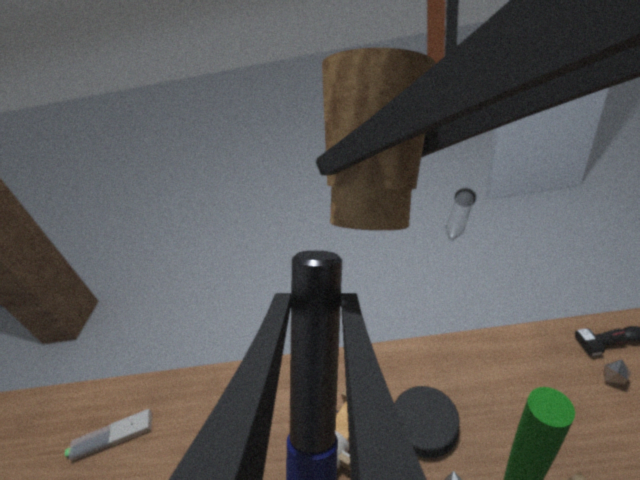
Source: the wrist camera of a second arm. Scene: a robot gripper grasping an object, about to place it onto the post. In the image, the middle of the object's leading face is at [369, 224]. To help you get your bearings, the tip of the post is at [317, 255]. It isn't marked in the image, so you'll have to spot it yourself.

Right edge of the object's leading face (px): [408, 226]
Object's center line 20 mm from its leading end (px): [373, 145]
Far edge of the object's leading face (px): [366, 220]
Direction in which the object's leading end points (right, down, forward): [-0.03, 0.98, 0.18]
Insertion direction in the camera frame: [-0.03, 0.98, 0.20]
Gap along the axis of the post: 10.3 mm
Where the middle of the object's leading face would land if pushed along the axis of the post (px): [367, 263]
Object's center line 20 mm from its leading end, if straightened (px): [373, 144]
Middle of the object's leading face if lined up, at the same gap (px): [318, 218]
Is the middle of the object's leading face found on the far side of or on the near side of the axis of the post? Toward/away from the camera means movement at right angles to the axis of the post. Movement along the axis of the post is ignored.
Near side
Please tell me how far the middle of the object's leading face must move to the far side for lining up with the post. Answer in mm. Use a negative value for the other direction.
7.2
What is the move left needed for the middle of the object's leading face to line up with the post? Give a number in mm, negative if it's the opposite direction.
13.7
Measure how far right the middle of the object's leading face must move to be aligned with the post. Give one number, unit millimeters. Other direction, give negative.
-13.7
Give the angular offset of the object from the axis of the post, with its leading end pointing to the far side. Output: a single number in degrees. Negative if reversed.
-1
